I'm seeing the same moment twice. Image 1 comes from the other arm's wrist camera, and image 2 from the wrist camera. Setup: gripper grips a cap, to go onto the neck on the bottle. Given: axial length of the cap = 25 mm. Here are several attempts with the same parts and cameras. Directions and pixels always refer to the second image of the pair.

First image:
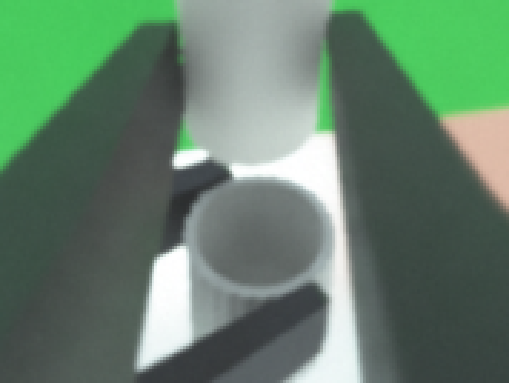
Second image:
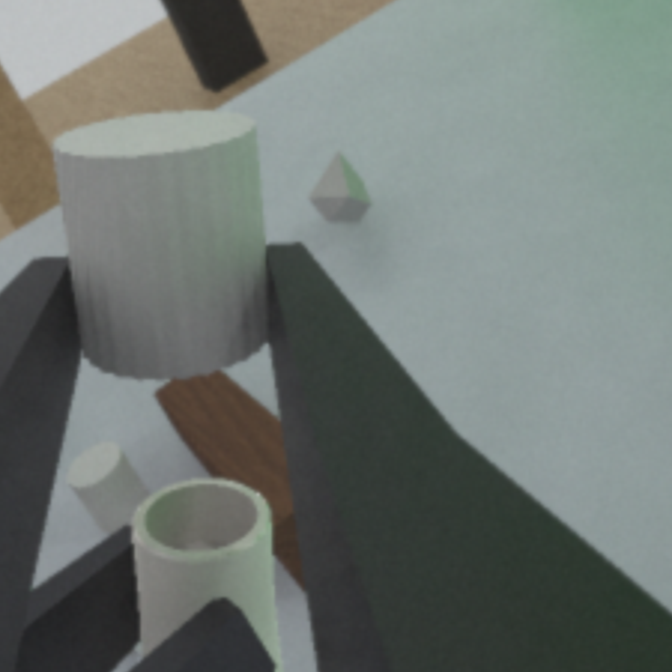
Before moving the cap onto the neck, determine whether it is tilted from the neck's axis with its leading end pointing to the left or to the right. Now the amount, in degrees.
Right, 2.1°

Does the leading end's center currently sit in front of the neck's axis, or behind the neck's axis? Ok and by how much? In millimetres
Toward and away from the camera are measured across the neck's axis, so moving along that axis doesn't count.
Behind, 1.4 mm

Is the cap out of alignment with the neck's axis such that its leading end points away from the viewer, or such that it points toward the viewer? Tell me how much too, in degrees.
Away, 0.1°
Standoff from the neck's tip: 24.6 mm

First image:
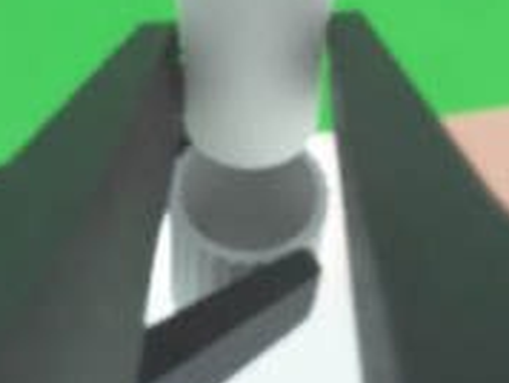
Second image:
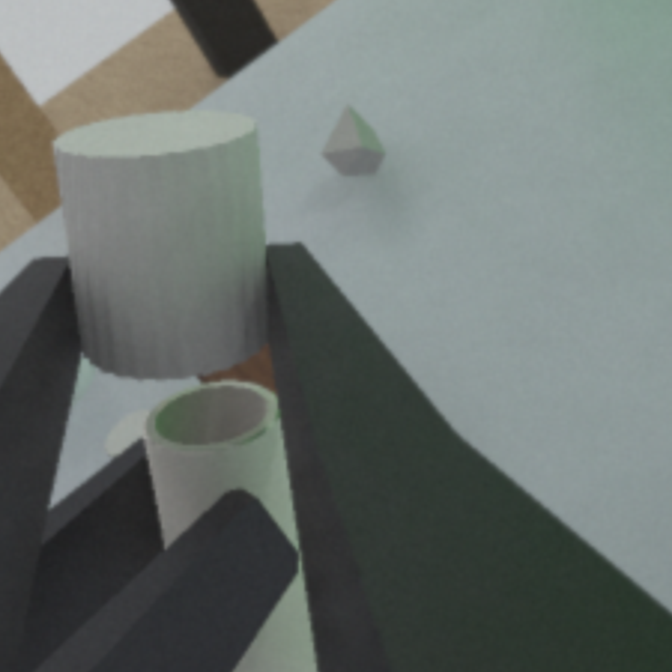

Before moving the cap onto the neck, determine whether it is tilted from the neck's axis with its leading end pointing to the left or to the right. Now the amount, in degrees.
Left, 4.1°

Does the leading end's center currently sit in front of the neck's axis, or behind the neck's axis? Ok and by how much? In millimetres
In front, 1.2 mm
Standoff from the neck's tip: 11.9 mm

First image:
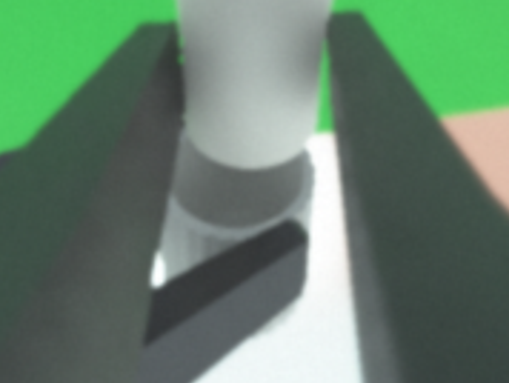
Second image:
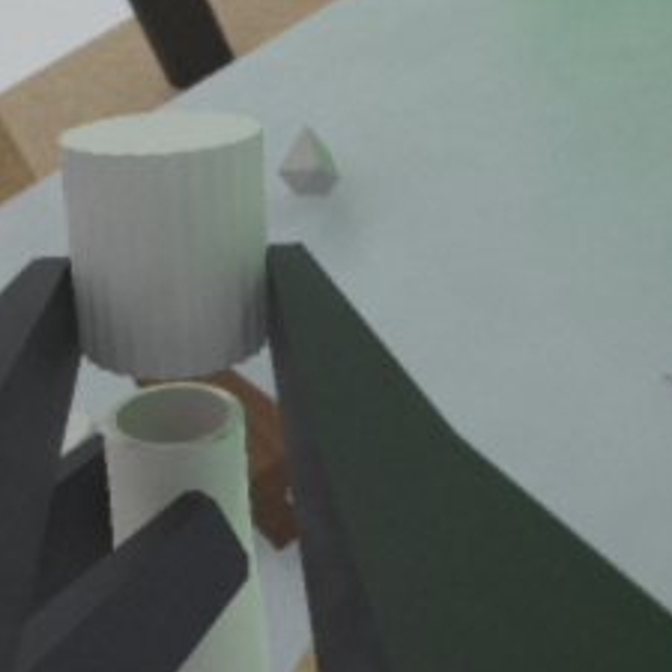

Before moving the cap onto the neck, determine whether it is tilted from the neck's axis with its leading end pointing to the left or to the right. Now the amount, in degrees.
0.0°

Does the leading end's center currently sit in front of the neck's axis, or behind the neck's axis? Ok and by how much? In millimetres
In front, 1.5 mm

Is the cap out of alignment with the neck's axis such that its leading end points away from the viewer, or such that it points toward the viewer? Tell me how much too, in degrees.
0.0°
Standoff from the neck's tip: 11.2 mm

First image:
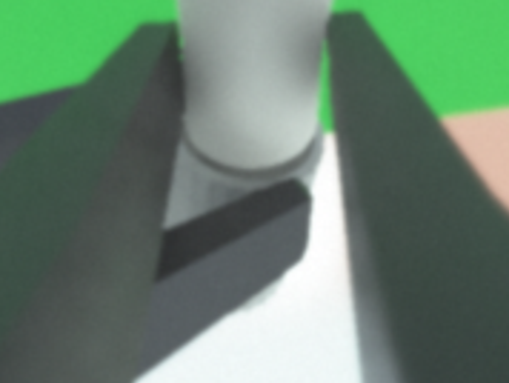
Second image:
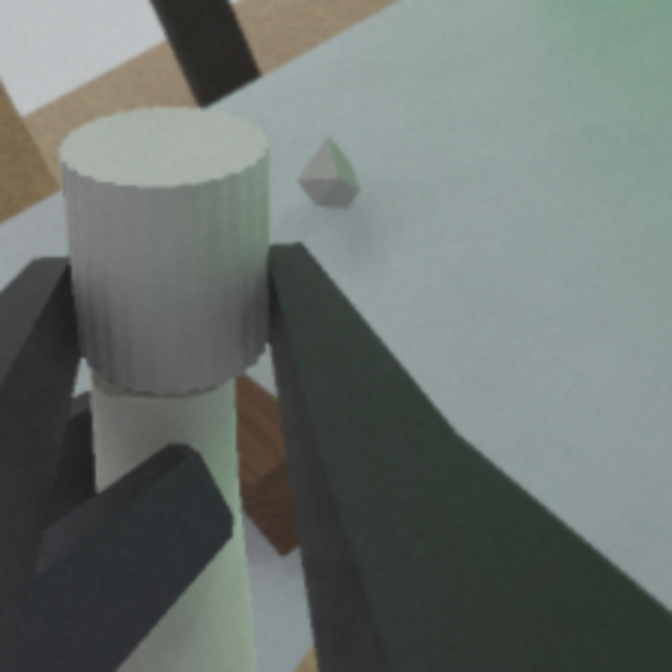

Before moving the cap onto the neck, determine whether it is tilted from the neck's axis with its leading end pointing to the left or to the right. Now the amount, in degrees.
Right, 0.5°

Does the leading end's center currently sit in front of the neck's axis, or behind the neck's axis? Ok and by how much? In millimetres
Behind, 0.2 mm

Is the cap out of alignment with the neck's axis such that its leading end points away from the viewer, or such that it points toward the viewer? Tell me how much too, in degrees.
Away, 11.4°
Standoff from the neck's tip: 3.9 mm

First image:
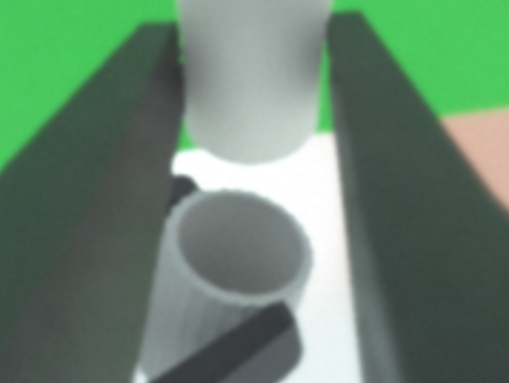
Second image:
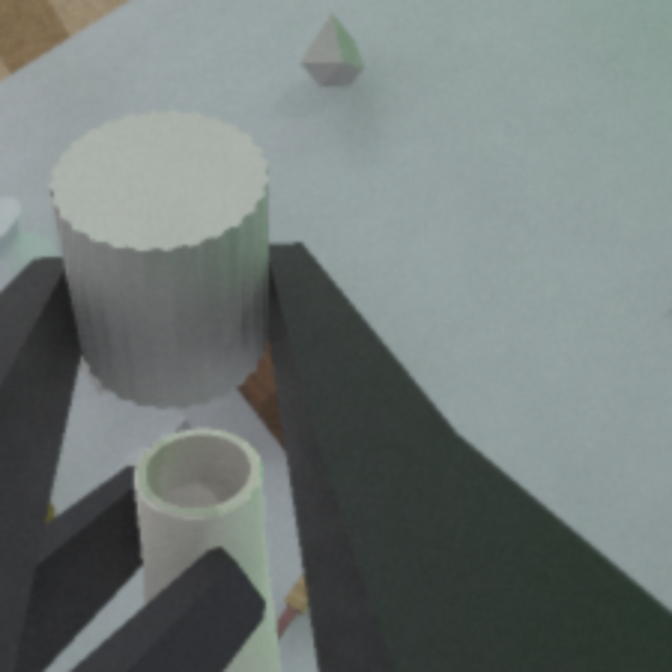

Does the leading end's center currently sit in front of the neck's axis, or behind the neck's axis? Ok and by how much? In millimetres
In front, 2.0 mm

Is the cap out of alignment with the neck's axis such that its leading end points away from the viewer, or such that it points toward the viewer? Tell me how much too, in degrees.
Away, 14.6°
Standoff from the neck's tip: 24.4 mm

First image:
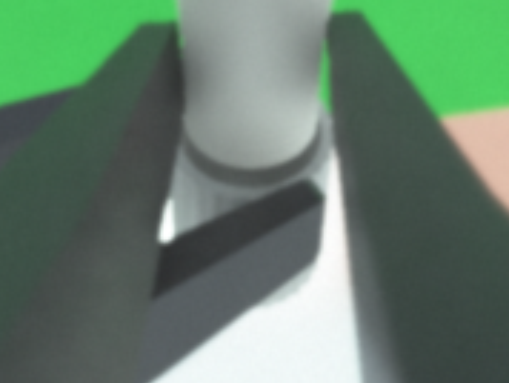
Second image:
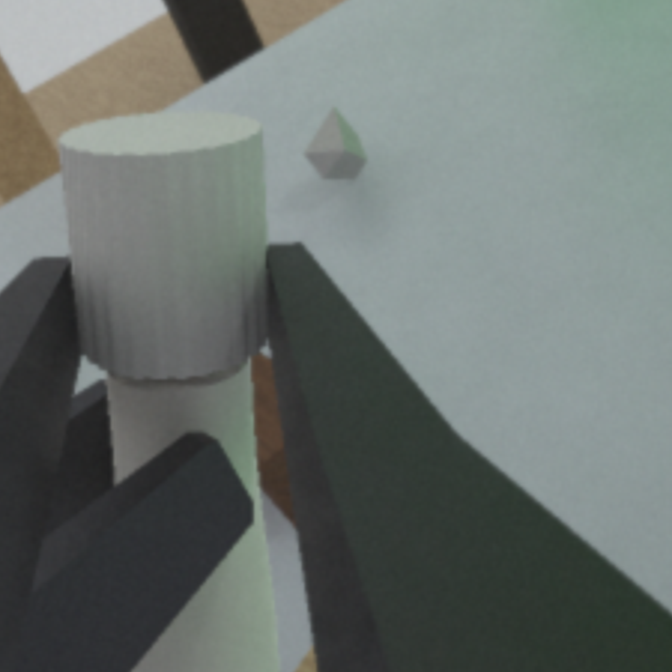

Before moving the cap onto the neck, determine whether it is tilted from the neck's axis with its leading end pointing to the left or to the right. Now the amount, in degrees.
0.0°

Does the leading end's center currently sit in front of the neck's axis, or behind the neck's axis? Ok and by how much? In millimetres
0.0 mm

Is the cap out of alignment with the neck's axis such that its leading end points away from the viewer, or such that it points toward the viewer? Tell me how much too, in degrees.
0.0°
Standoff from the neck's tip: 2.5 mm
